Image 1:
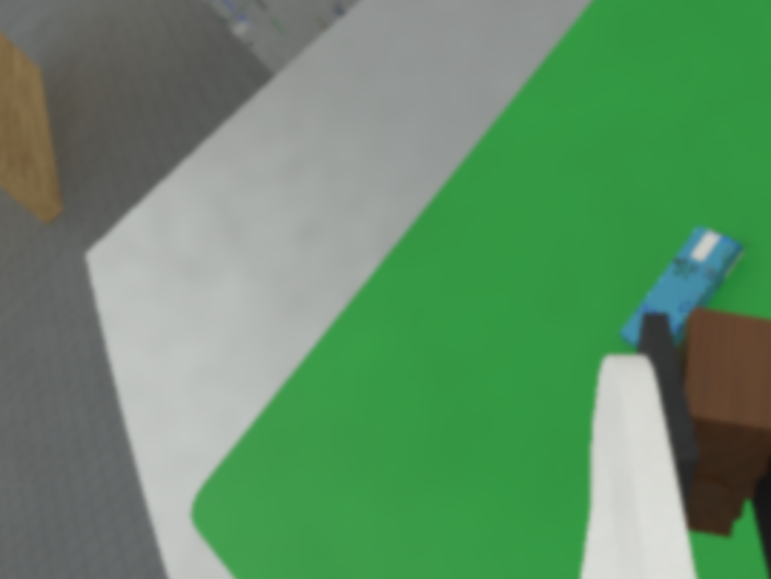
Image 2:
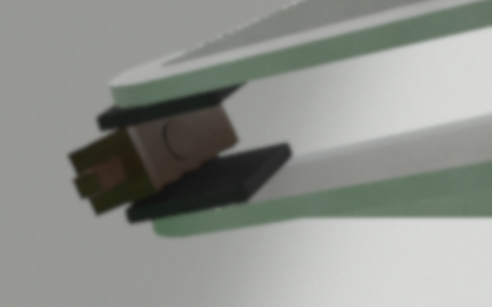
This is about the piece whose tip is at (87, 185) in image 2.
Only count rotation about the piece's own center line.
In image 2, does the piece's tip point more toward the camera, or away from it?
toward
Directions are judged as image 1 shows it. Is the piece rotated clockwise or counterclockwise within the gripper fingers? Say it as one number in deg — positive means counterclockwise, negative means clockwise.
-12
